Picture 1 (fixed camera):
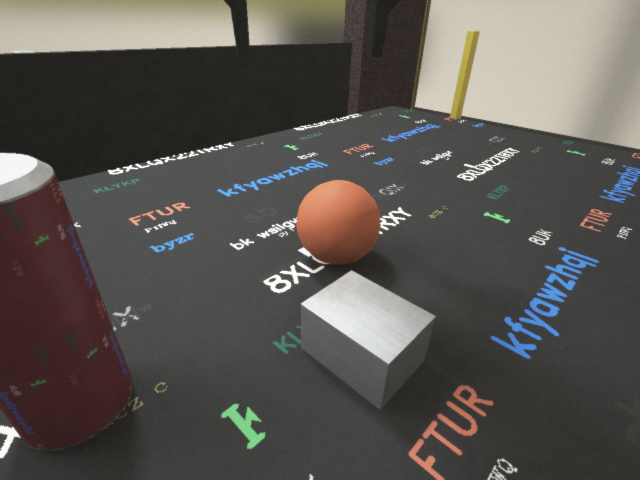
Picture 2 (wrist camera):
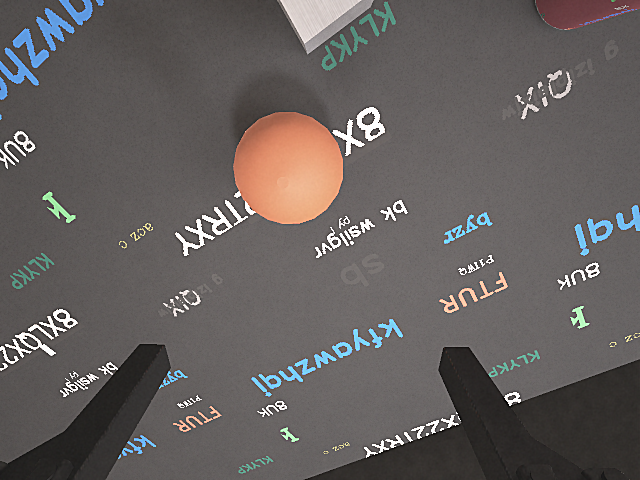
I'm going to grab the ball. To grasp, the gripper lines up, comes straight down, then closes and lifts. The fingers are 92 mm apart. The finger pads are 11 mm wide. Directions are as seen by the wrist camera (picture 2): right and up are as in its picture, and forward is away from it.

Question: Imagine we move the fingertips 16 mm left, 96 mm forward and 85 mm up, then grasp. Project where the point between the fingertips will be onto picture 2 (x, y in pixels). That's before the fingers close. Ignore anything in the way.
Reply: (288, 171)

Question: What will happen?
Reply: It's held firmly, and lifts cleanly.

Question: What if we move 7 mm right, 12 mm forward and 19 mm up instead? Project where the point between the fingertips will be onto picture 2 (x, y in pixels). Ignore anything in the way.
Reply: (324, 295)

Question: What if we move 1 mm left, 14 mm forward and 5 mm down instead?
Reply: (302, 355)

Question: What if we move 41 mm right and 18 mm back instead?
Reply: (448, 383)

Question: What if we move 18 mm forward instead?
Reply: (306, 339)
